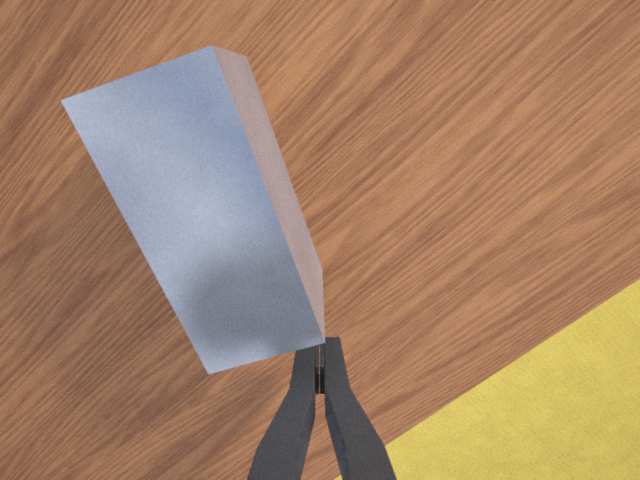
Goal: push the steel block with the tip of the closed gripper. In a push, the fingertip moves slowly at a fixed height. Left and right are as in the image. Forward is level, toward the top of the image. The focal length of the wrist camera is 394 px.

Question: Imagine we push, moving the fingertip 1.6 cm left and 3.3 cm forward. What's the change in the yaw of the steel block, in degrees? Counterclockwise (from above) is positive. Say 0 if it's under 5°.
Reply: 0
